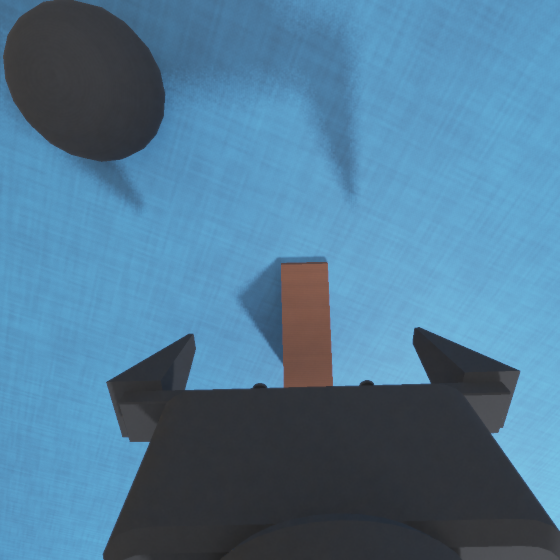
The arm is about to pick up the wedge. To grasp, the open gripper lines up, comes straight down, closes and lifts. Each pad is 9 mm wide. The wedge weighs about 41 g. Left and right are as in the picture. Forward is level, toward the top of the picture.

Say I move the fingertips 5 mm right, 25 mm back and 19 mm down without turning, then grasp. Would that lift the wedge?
Yes.

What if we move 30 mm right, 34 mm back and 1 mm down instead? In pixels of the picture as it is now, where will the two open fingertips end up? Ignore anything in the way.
(261, 395) and (461, 390)
